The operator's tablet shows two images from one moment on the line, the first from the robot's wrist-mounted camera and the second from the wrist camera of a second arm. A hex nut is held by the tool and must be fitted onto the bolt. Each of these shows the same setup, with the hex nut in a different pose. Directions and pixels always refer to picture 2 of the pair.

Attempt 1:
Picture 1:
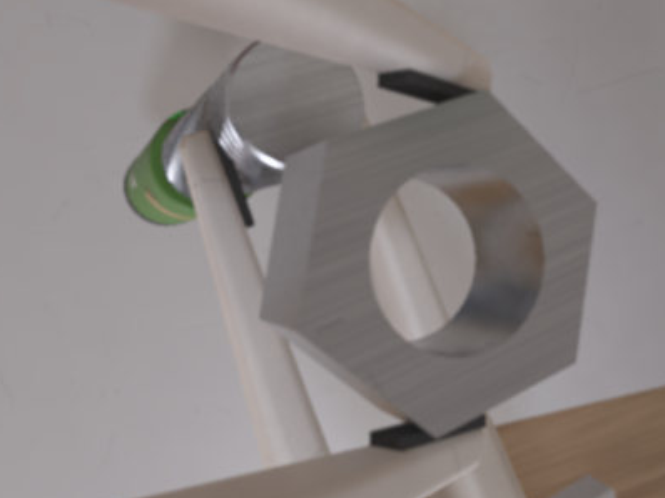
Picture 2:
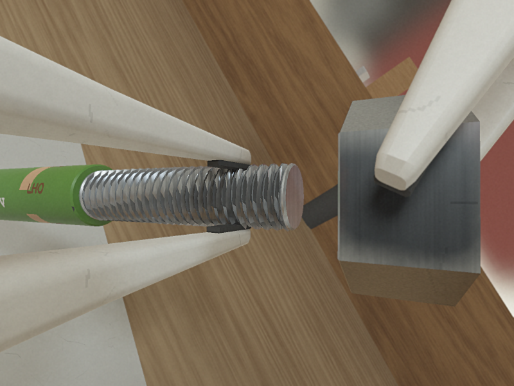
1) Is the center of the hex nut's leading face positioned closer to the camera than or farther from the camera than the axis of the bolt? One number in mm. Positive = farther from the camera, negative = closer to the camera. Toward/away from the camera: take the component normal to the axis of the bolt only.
-23

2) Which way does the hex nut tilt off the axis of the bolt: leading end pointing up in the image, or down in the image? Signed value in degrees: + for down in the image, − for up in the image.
0

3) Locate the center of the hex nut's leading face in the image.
[350, 196]

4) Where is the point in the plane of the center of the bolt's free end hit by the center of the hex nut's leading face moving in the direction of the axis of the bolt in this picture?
[265, 195]

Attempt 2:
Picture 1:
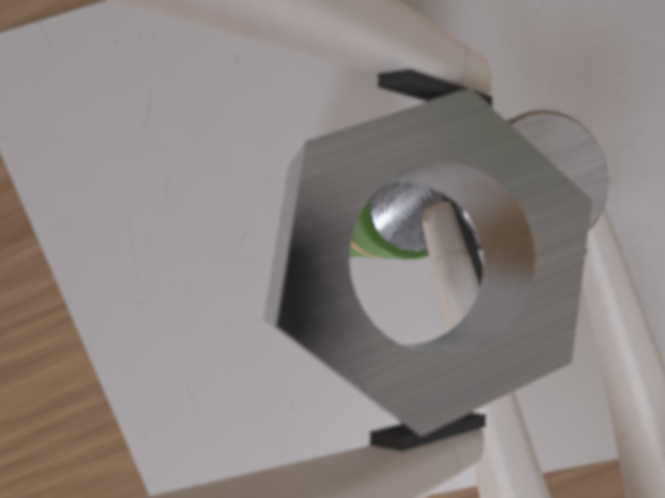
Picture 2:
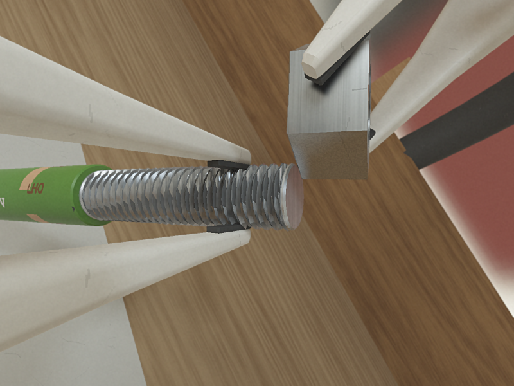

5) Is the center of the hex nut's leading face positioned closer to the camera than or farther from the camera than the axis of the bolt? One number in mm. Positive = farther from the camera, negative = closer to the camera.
0

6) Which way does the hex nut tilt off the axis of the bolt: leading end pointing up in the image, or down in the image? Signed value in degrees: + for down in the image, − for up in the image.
-2

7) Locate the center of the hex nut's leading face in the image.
[303, 111]

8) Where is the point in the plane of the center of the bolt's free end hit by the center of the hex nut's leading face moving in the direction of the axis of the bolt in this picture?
[292, 112]

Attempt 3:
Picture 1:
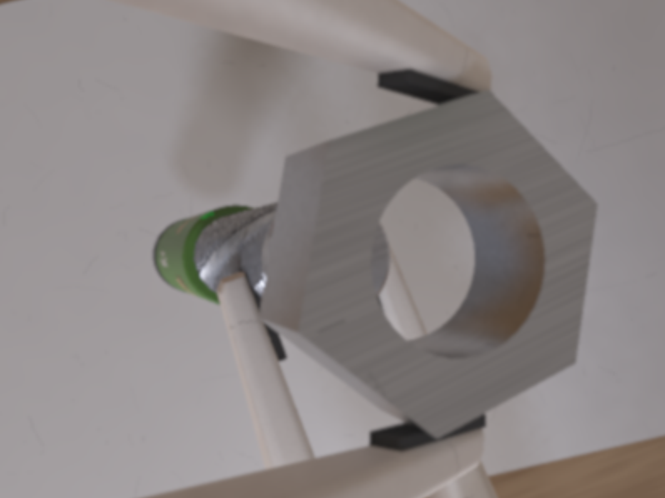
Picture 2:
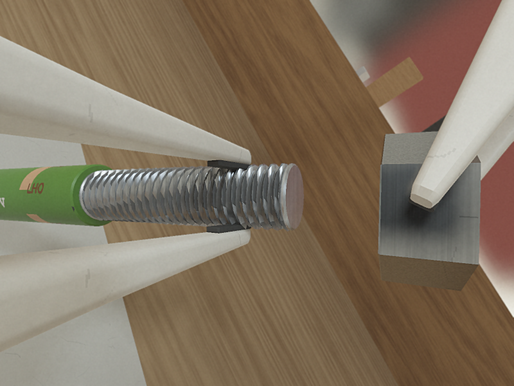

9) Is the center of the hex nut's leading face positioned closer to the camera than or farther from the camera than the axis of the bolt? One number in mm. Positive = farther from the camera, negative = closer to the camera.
-1

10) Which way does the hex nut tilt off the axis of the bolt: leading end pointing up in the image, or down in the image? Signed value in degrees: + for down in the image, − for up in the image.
-1

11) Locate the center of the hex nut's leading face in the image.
[382, 207]

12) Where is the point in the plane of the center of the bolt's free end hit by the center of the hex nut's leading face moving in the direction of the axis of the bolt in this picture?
[294, 205]

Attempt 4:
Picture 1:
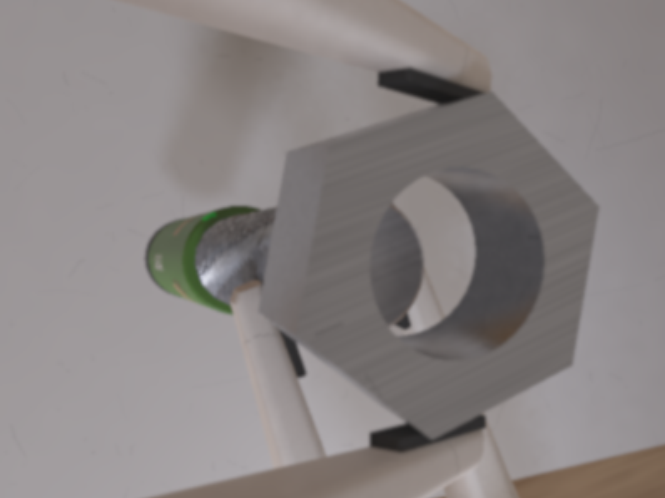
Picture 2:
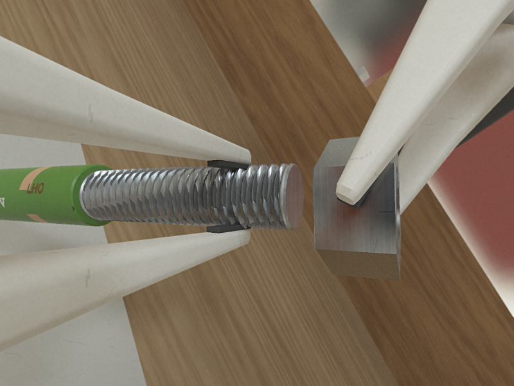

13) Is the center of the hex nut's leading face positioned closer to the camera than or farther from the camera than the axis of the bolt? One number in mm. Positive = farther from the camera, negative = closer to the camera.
1

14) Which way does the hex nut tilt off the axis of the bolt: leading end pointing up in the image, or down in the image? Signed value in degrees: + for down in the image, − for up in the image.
1

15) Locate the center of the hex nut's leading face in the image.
[330, 206]

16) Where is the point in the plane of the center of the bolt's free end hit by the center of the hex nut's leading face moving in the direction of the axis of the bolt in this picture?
[296, 205]
